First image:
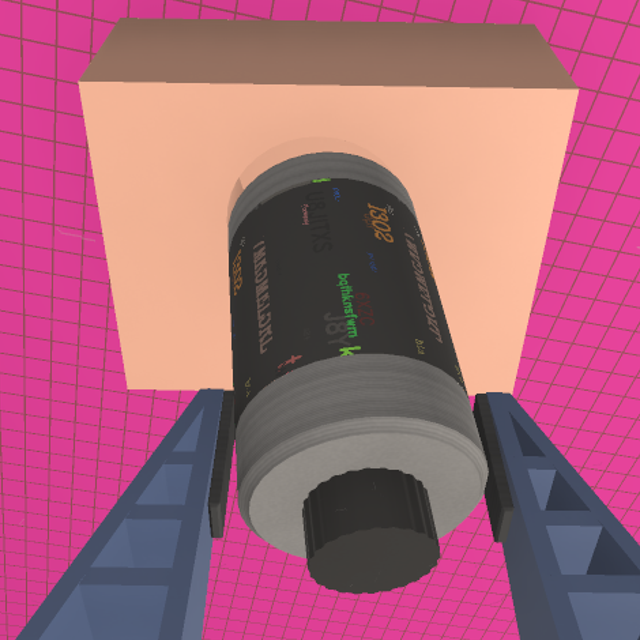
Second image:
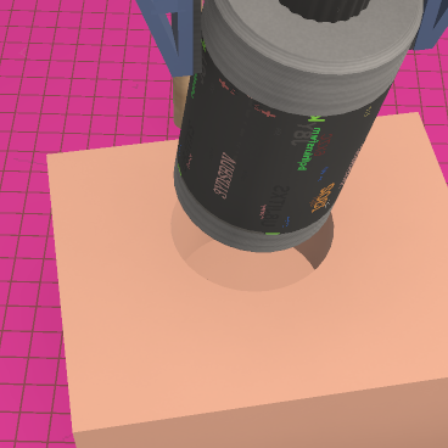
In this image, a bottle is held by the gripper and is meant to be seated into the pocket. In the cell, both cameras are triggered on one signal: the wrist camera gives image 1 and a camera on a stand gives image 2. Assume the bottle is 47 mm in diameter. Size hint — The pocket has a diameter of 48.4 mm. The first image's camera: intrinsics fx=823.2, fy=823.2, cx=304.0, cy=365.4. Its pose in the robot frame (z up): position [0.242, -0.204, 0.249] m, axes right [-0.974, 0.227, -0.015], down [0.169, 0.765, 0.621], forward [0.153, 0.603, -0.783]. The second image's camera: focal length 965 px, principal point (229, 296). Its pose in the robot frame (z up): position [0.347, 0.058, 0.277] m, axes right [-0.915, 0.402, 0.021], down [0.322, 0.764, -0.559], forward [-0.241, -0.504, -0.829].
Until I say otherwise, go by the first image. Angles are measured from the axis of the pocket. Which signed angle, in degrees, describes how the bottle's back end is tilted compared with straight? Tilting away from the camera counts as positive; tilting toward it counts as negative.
+9.5°

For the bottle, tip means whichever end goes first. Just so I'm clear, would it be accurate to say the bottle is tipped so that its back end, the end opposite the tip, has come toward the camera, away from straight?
No

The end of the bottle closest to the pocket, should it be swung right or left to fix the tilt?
It should be swung right.

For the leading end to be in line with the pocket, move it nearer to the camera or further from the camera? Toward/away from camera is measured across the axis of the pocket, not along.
Further

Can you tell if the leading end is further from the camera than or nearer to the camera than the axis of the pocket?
Nearer

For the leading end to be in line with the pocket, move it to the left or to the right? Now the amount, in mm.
Left, 1.0 mm

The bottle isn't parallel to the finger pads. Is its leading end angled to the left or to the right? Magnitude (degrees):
Left, 5.8°

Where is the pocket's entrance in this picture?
(317, 223)

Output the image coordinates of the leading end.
(321, 228)

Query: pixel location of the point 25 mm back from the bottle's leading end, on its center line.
(331, 295)

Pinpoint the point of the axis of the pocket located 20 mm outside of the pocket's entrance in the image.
(317, 262)

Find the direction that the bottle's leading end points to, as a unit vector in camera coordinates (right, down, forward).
[-0.09, -0.74, 0.67]

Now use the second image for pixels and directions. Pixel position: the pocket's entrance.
(252, 224)

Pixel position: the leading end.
(253, 183)

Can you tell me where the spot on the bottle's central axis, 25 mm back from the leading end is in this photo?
(270, 133)

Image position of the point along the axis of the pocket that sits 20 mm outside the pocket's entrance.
(255, 179)

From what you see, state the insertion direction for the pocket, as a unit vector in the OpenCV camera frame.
[-0.02, 0.56, 0.83]

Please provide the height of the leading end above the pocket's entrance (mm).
12.0 mm

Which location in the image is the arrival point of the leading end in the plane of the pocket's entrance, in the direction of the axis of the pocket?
(252, 210)

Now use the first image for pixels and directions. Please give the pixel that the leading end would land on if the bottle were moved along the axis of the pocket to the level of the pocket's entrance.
(321, 205)

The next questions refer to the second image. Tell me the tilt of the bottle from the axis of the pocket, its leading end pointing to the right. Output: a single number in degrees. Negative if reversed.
-7.9
